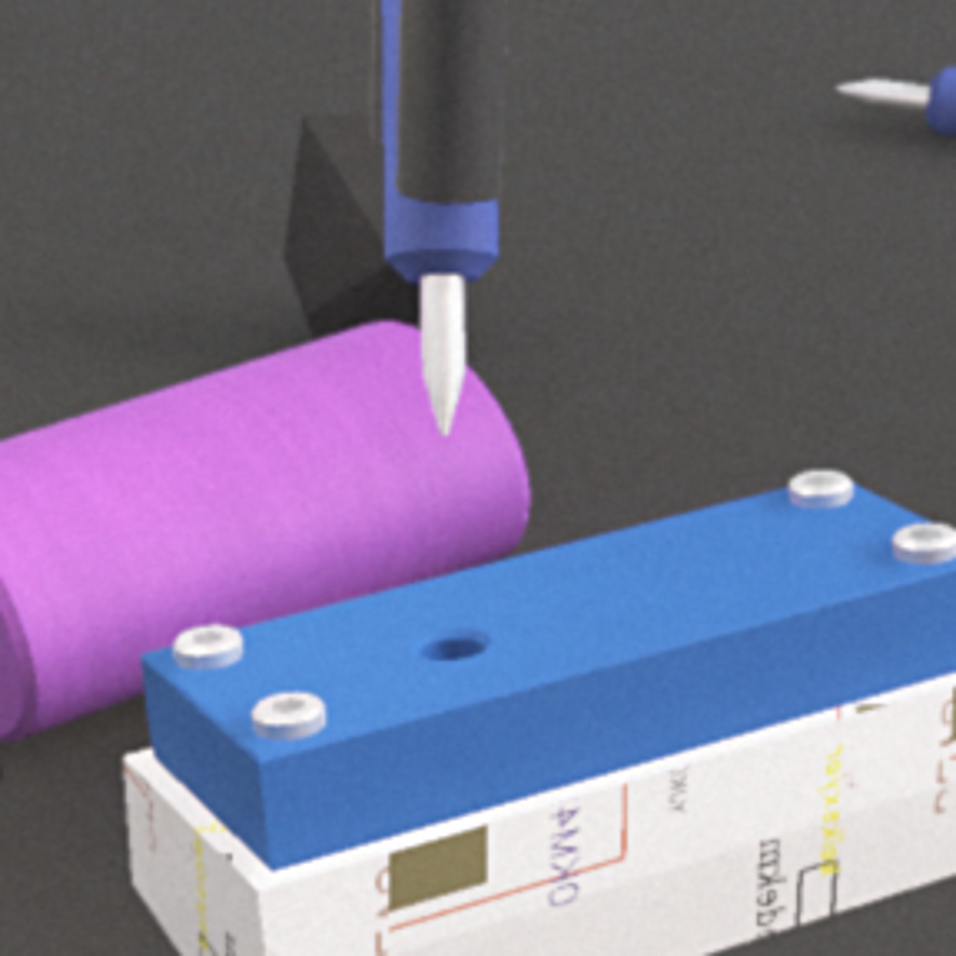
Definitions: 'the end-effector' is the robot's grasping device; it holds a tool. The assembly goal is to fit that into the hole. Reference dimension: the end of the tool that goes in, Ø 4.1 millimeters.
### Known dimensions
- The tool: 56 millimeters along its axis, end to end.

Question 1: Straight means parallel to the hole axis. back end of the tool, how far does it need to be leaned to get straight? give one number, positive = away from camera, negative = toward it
-25°

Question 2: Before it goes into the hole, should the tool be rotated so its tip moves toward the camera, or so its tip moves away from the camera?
It should be rotated so its tip moves away from the camera.

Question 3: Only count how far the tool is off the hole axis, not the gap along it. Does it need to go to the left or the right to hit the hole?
left

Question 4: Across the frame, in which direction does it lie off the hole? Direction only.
right

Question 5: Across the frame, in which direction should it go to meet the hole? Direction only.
left

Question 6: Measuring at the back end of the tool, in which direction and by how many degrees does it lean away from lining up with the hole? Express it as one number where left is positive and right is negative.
-5°

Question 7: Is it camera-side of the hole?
Yes.
